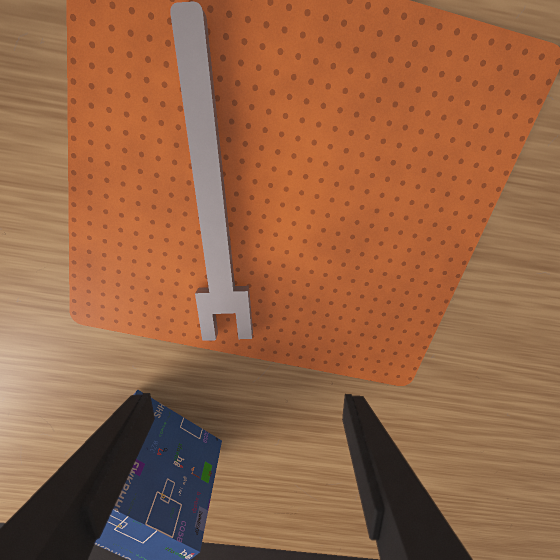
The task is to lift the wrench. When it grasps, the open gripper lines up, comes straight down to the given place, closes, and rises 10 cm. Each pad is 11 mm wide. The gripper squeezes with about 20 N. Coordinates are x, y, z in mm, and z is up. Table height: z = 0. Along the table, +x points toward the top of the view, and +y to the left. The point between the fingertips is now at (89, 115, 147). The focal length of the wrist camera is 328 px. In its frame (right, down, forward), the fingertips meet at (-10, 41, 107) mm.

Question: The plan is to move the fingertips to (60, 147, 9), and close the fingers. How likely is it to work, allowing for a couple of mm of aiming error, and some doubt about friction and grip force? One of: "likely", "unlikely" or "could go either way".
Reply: could go either way

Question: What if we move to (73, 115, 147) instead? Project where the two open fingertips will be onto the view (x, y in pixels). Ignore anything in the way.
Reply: (159, 442) and (339, 443)

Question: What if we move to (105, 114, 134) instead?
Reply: (162, 342) and (342, 343)

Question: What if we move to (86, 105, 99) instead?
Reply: (212, 335) and (345, 336)

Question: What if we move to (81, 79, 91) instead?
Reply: (269, 336) and (395, 337)

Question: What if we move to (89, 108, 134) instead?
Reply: (185, 379) and (356, 380)

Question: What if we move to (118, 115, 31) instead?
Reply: (213, 233) and (313, 233)

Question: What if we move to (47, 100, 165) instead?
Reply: (197, 547) and (389, 547)
